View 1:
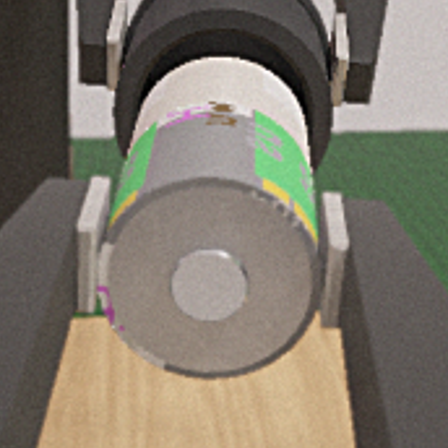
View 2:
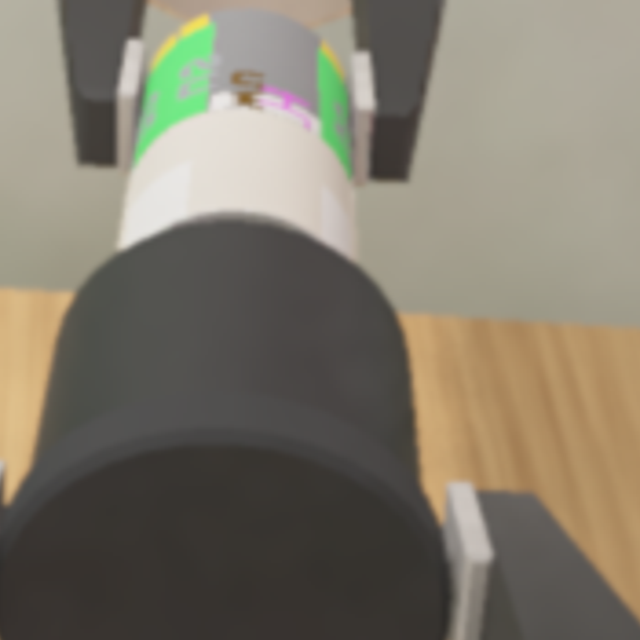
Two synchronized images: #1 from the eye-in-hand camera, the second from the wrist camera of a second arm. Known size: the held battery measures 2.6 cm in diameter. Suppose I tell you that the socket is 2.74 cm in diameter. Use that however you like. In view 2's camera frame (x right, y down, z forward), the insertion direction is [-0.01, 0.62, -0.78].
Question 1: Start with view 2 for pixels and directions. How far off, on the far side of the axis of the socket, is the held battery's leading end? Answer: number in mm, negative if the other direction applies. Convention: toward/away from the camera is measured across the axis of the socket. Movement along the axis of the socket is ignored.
0.0

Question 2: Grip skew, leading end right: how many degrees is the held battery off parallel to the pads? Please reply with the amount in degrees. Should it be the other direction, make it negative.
0
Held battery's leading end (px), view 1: (221, 138)
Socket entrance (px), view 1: (222, 117)
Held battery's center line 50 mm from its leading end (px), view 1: (209, 282)
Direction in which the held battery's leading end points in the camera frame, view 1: [0.02, -0.36, 0.93]
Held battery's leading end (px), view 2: (234, 320)
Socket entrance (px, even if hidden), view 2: (231, 378)
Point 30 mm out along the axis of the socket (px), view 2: (239, 227)
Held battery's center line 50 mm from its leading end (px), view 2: (246, 105)
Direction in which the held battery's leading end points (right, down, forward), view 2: [-0.01, 0.62, -0.78]
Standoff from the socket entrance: 10.5 mm
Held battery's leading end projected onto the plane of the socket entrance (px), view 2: (231, 377)
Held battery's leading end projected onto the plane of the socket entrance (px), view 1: (222, 117)
